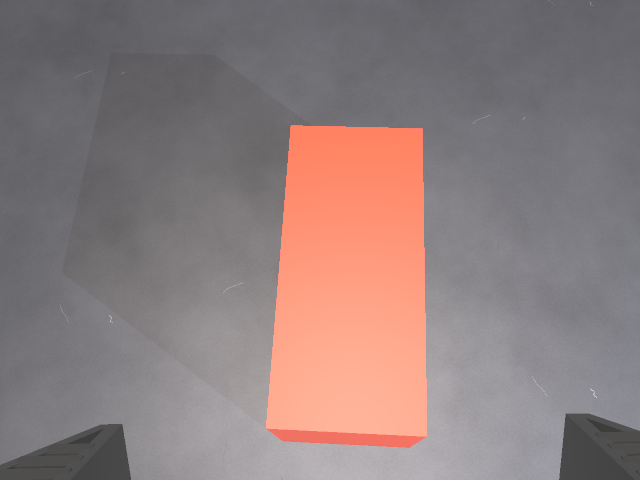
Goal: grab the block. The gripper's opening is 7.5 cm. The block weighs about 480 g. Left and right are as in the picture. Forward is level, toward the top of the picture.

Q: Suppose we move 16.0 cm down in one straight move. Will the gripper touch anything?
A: No

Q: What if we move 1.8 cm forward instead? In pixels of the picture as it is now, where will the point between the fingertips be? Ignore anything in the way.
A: (341, 360)

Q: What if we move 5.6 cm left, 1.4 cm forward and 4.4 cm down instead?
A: (122, 411)

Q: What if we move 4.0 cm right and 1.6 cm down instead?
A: (545, 464)
